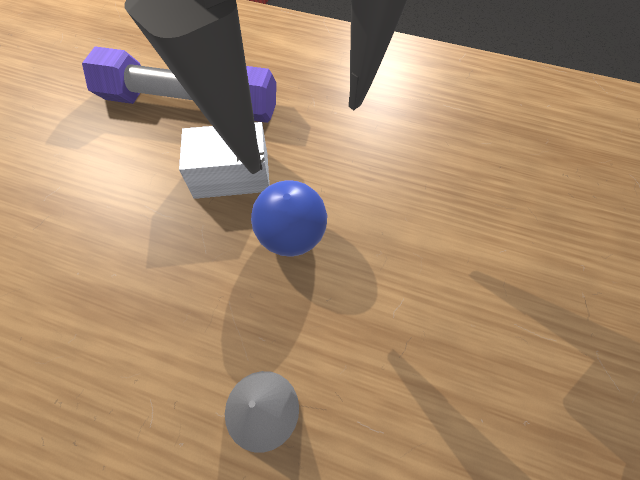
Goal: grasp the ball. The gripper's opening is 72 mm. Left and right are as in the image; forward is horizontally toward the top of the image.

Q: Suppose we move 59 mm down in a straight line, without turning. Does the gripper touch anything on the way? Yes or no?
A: Yes
